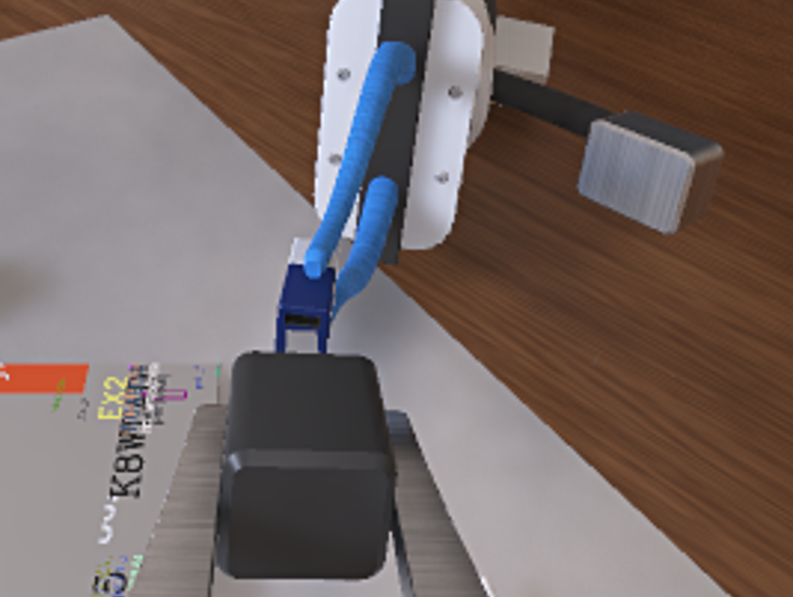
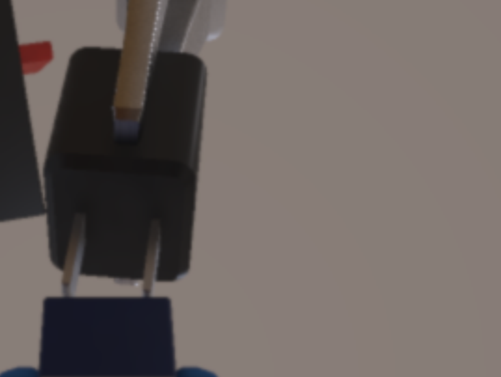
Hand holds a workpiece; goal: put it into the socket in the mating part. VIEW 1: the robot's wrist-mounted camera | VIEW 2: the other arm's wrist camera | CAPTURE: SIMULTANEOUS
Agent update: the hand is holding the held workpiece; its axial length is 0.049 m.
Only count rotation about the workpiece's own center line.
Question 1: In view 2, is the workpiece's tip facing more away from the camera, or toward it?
toward
